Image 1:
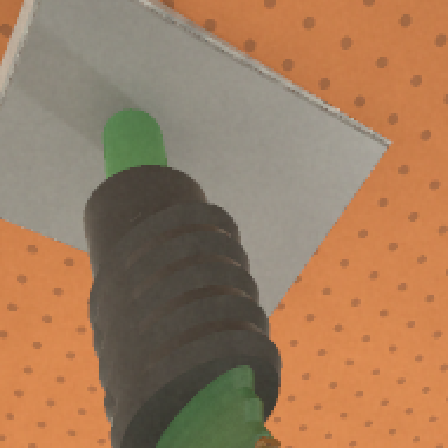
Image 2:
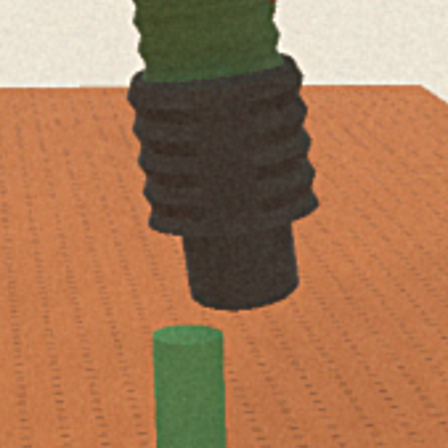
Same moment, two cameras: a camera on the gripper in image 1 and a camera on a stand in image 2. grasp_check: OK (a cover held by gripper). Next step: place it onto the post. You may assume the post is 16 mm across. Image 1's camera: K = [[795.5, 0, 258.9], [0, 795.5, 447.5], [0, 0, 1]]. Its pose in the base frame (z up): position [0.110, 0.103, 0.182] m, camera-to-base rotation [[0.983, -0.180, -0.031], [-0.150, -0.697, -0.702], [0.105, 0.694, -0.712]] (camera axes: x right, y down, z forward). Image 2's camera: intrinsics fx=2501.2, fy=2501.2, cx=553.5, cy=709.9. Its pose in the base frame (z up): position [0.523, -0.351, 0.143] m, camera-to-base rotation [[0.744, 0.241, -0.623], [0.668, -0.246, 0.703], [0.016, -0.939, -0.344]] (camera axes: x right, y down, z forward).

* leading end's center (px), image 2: (245, 287)
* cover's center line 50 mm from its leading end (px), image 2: (214, 76)
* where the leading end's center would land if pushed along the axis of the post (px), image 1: (143, 196)
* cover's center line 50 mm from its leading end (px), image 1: (196, 418)
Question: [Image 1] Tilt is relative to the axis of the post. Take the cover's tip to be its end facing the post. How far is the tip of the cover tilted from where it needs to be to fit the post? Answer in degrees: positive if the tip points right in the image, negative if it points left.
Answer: -4.1°
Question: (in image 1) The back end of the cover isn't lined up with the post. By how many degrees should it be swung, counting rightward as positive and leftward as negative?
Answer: -4.1°
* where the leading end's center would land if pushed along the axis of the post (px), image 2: (245, 324)
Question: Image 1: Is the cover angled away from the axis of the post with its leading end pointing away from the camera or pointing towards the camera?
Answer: towards
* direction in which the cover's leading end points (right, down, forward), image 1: [-0.24, -0.82, 0.52]
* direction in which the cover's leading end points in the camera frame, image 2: [0.07, 0.82, 0.56]
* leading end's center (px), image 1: (146, 217)
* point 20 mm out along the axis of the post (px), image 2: (184, 247)
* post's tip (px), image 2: (187, 334)
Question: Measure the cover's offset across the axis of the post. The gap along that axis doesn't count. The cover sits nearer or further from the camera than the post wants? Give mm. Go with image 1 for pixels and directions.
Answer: Nearer, 15.4 mm.
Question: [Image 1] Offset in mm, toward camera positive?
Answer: 15.4 mm
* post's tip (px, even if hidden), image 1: (149, 260)
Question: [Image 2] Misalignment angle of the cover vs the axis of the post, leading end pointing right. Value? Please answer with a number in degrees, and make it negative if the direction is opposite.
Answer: 6.5
